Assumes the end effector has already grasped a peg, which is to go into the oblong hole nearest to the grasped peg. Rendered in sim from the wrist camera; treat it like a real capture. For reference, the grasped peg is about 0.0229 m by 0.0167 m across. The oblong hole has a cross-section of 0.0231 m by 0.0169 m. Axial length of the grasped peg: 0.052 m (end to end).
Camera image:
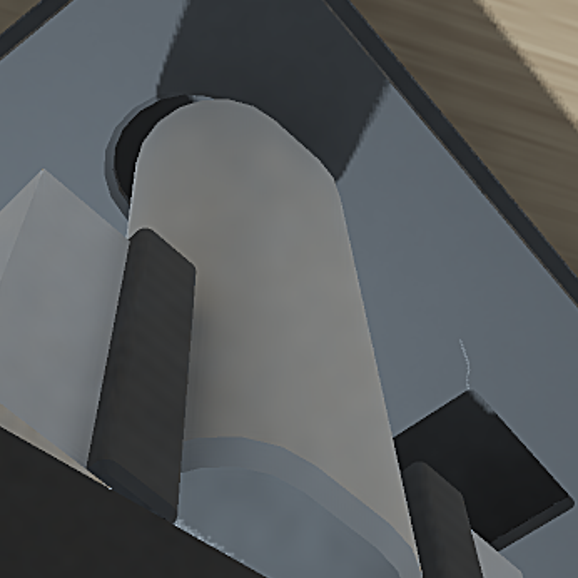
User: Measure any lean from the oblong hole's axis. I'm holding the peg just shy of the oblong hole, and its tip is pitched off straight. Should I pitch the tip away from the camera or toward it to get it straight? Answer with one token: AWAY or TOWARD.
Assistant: AWAY
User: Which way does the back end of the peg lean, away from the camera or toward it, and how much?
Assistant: Away from the camera, 2 degrees.
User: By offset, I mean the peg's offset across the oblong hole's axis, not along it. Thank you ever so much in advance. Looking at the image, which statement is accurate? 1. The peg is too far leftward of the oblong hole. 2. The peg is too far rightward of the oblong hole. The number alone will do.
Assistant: 2
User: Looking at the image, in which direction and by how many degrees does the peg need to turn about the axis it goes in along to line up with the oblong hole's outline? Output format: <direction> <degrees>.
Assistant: clockwise 6
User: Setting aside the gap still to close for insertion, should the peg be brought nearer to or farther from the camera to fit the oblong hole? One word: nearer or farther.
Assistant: farther
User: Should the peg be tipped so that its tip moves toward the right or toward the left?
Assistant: Its tip should move toward the right.
